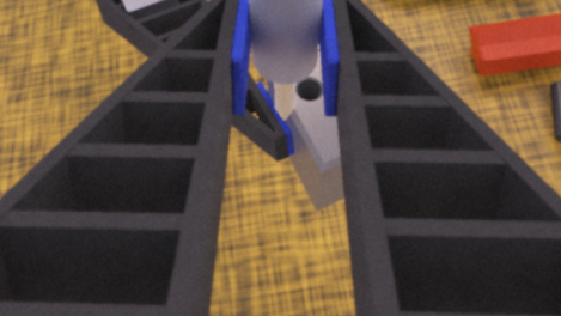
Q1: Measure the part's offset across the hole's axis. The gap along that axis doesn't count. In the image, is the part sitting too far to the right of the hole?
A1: No
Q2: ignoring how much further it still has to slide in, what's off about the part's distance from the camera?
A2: it's too close
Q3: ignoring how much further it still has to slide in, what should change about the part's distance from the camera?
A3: make it farther
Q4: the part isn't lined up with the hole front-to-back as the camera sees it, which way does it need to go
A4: back, away from the camera
